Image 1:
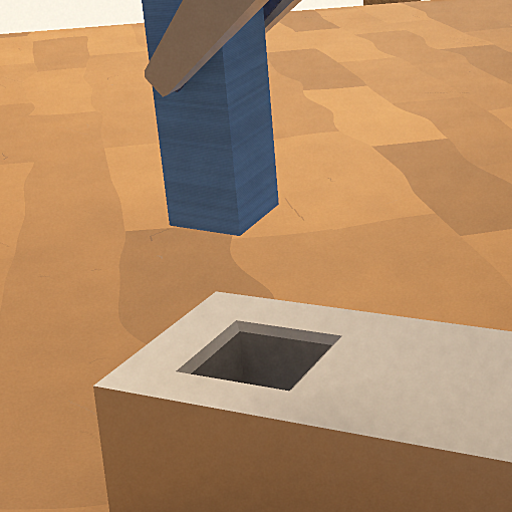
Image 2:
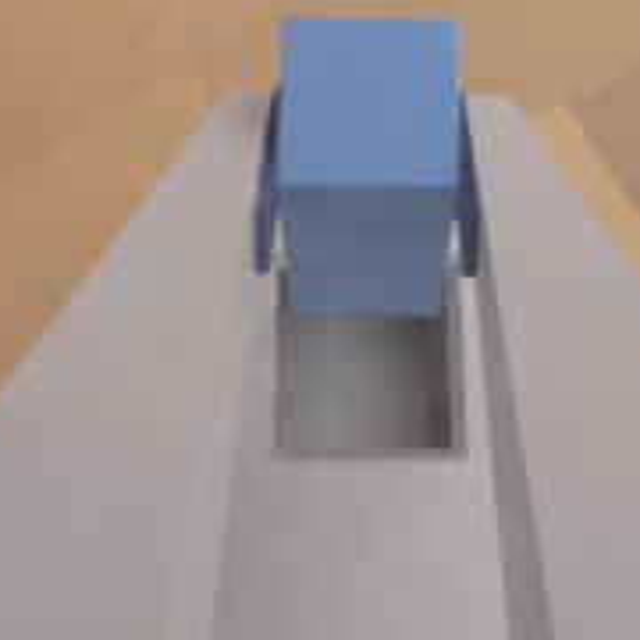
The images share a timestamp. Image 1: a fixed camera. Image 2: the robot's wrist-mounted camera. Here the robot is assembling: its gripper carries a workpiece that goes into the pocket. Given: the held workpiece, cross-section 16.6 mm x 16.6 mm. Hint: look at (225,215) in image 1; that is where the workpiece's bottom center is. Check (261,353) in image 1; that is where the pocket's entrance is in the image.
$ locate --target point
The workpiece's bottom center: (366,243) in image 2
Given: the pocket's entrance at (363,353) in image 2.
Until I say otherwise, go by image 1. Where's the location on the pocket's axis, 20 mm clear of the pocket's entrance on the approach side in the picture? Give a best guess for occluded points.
(255,267)

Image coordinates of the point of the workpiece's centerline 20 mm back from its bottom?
(215,124)

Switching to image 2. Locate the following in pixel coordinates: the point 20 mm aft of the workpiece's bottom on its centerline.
(367,191)

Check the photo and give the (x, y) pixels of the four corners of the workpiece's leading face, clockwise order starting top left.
(298,173), (436,176), (436,316), (293,313)

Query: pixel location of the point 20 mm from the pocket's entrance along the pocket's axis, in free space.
(376,313)

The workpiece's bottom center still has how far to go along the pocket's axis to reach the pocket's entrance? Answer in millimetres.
32.0 mm

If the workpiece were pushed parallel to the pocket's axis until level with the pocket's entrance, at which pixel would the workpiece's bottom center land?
(347,315)

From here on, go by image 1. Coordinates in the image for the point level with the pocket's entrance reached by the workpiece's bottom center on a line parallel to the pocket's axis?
(236,354)

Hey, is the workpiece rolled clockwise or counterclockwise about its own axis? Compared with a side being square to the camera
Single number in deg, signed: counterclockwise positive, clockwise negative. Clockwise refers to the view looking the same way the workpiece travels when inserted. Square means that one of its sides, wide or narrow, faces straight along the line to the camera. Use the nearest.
-32

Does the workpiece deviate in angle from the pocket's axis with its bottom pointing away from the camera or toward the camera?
away

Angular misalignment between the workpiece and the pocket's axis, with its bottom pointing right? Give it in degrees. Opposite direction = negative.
1

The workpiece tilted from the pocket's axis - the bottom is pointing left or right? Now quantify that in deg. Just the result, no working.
1 deg right

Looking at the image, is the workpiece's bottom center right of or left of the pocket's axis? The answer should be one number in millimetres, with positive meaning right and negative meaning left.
-5.4

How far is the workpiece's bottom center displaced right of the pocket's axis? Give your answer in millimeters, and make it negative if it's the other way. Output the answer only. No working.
-5.4

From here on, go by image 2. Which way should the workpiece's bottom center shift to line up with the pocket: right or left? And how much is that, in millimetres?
2.2 mm right

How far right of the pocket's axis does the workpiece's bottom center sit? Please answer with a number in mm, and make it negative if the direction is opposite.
-2.2

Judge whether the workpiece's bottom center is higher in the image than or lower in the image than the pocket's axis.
higher

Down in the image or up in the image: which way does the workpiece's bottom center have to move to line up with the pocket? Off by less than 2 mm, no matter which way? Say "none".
down
